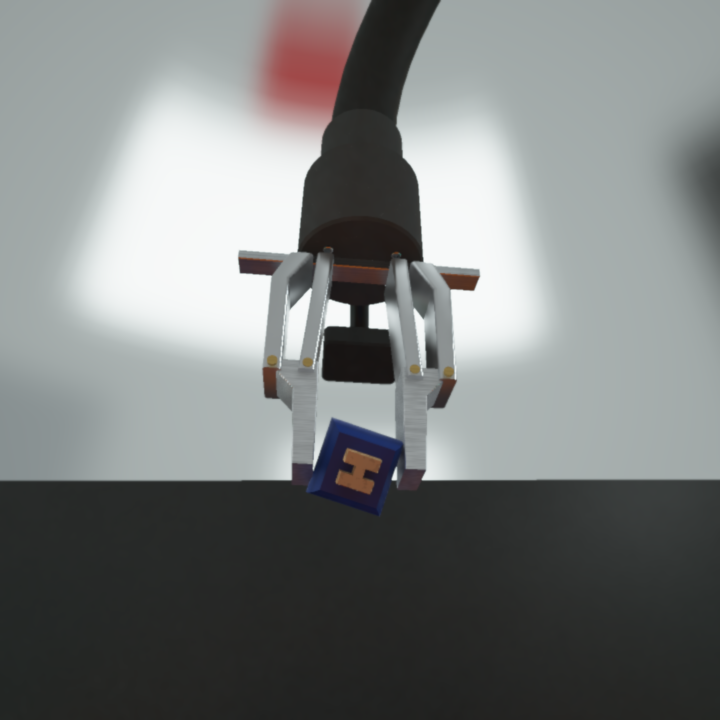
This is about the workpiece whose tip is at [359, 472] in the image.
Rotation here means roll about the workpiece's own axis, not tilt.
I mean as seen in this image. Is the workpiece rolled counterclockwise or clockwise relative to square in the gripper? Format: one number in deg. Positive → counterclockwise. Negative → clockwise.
-16
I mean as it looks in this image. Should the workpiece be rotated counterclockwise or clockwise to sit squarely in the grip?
counterclockwise
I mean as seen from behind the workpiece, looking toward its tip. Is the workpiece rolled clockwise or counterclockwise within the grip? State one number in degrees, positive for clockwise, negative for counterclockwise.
-16
